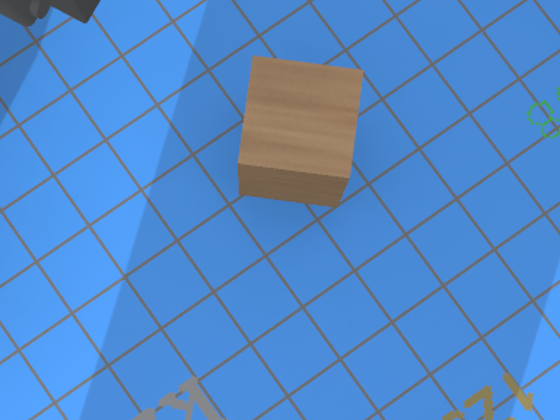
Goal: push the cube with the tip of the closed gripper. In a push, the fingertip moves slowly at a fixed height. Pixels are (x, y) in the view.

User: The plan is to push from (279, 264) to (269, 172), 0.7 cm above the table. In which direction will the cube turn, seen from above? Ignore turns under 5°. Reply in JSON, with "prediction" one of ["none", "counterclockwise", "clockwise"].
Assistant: {"prediction": "clockwise"}
